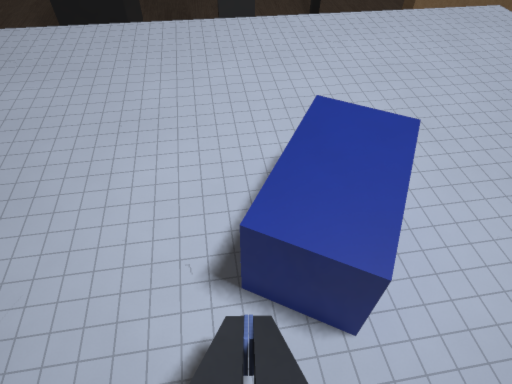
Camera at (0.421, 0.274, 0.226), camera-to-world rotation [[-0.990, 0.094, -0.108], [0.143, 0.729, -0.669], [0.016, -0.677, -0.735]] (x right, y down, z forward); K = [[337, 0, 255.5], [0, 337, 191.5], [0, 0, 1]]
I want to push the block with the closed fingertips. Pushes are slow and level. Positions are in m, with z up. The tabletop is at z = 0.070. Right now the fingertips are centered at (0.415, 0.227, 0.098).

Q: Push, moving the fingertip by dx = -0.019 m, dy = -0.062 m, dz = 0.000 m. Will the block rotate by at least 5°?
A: Yes

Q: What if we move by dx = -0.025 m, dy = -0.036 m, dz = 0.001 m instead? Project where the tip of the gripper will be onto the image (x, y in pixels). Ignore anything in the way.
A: (294, 241)

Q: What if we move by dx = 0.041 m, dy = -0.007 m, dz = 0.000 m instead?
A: (137, 327)
